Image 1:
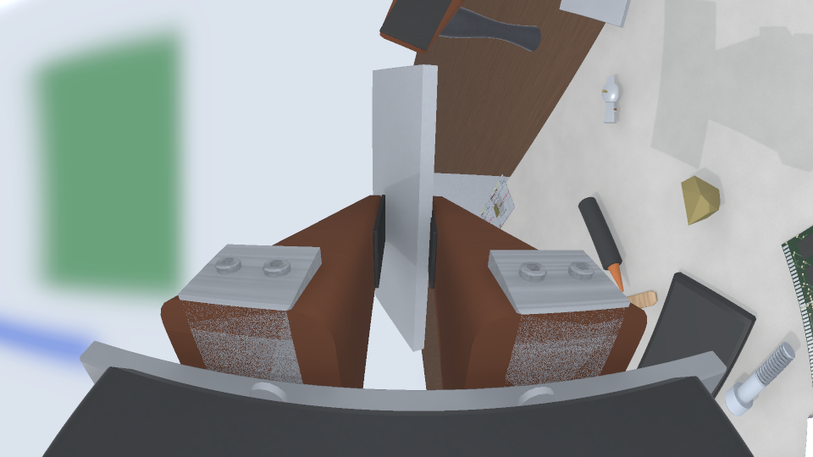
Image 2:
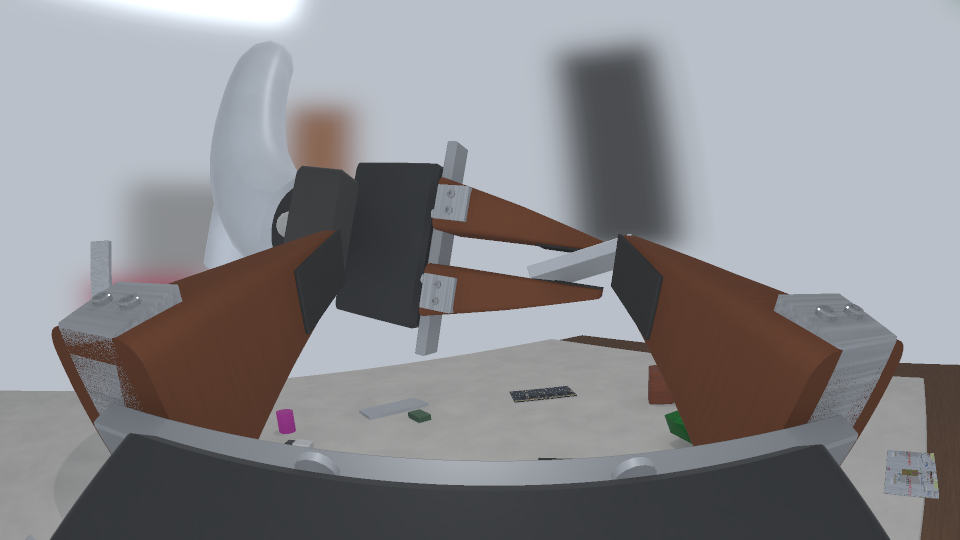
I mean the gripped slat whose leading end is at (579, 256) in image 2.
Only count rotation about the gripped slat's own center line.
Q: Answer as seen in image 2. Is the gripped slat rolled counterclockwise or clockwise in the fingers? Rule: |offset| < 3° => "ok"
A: counterclockwise
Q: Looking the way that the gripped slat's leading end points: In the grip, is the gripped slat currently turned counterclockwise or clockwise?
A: clockwise
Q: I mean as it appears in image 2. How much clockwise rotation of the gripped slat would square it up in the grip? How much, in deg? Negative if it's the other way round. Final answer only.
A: 25
